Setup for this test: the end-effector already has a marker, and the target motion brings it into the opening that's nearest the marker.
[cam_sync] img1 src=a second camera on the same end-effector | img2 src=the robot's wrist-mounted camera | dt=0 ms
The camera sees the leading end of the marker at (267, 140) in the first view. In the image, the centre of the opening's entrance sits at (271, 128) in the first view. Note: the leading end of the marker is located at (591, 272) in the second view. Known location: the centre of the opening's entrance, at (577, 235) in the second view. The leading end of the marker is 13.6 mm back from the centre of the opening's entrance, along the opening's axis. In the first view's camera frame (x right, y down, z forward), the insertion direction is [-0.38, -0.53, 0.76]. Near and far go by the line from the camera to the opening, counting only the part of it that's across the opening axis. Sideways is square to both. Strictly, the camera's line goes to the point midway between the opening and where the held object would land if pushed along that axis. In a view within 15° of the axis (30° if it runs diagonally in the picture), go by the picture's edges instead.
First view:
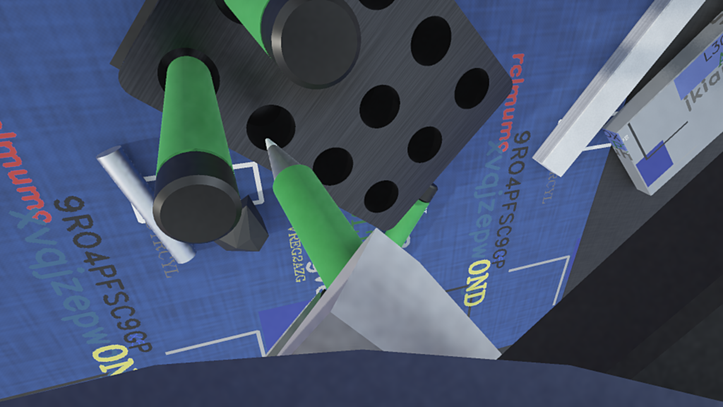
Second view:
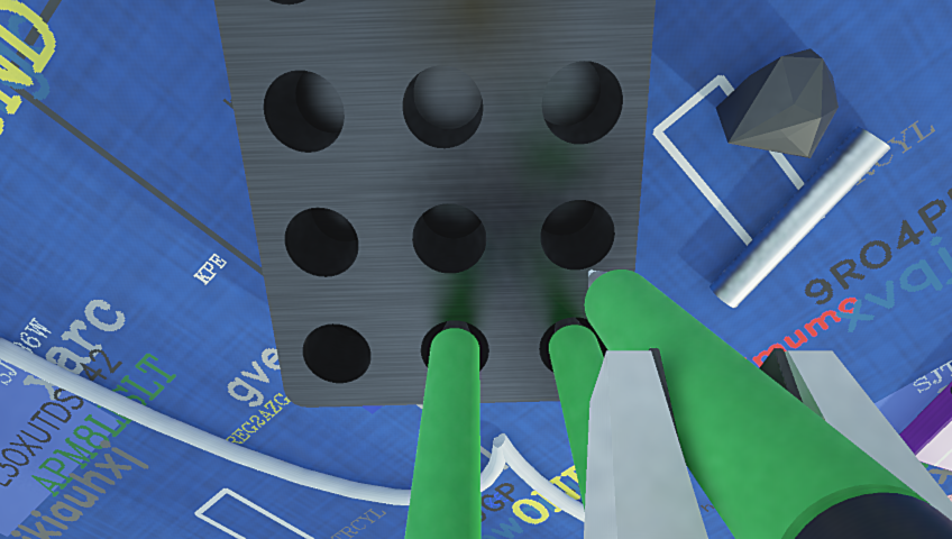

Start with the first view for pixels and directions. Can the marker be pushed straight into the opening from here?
Not yet. Swing the marker's tail end 4° left and 9° toward the camera, pivoting on its leading end. Shift the marker 3.0 mm right and 2.9 mm away from the camera. Then push it straight in.
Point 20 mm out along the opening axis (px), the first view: (283, 151)
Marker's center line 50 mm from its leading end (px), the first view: (330, 241)
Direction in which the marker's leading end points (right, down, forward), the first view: [-0.47, -0.61, 0.64]
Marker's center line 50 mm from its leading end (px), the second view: (663, 350)
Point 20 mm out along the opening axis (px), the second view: (592, 267)
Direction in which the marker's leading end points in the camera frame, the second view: [-0.02, -0.22, 0.98]
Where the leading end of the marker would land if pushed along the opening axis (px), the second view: (581, 251)
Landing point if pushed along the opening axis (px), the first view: (260, 125)

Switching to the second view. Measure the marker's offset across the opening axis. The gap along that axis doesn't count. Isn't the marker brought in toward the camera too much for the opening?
No

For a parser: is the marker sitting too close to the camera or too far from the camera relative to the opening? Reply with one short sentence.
It is too far from the camera.
